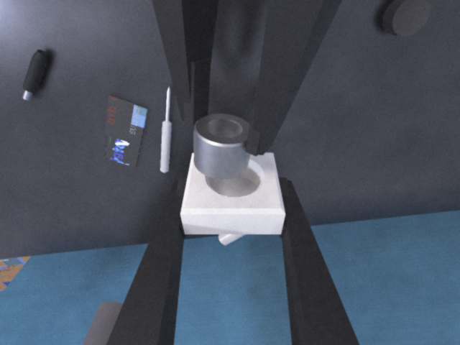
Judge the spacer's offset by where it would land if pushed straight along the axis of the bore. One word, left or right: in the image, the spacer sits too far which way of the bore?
left
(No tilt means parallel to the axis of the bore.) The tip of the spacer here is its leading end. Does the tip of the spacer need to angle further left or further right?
Further right
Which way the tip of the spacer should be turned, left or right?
It should be turned to the right.
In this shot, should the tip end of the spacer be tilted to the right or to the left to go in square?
It should be tilted to the right.
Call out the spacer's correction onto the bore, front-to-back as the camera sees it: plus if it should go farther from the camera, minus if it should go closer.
-1 mm
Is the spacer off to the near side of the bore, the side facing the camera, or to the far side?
far
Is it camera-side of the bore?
No.
